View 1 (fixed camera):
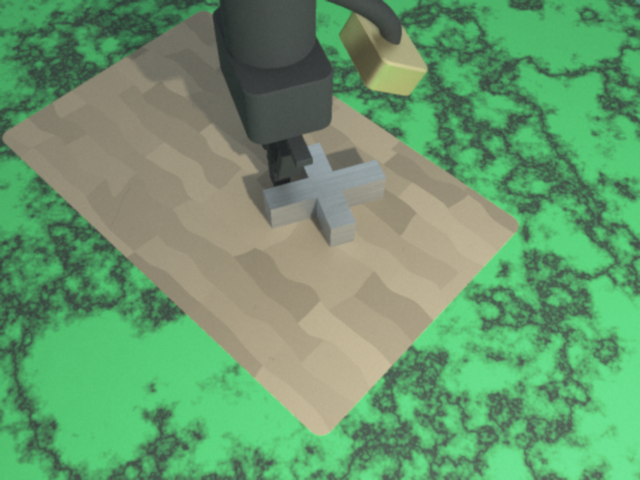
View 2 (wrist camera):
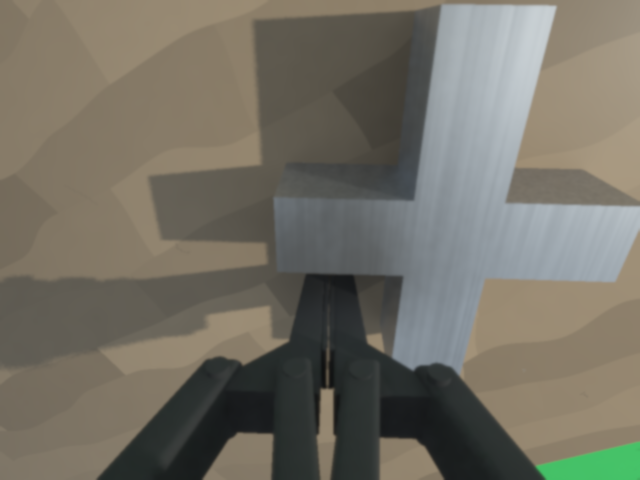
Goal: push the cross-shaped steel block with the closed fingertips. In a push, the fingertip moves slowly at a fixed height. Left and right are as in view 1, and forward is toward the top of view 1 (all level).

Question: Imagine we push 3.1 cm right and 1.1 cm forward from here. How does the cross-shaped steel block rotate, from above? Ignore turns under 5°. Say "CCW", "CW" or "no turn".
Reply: CW
